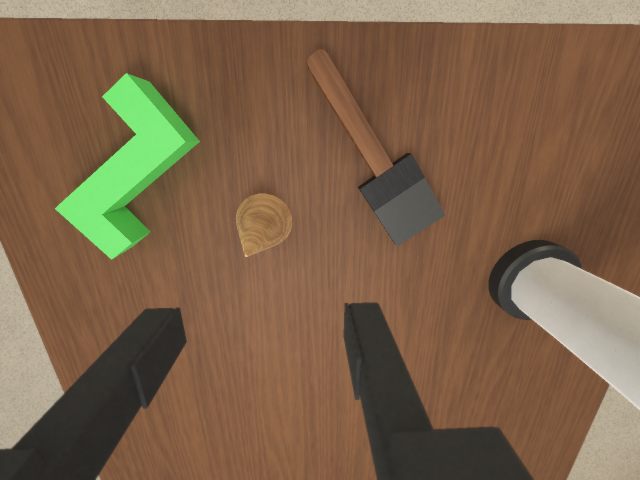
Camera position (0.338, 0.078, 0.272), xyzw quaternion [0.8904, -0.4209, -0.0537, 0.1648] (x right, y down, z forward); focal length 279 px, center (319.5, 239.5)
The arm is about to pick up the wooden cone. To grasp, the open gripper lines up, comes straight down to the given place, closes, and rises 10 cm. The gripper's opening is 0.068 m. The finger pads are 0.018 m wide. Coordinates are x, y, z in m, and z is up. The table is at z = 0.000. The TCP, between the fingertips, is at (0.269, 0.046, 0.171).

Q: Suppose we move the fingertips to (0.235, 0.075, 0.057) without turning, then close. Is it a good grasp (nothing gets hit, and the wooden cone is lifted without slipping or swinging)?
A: Yes

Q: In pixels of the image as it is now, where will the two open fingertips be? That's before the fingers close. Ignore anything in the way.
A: (188, 245) and (273, 244)

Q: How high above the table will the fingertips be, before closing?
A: 0.057 m
